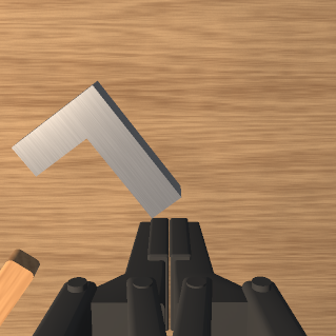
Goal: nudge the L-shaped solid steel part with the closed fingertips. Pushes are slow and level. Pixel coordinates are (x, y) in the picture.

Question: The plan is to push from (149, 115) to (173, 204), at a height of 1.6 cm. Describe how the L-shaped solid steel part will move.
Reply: It slides, and turns clockwise by about 15° (seen from above).
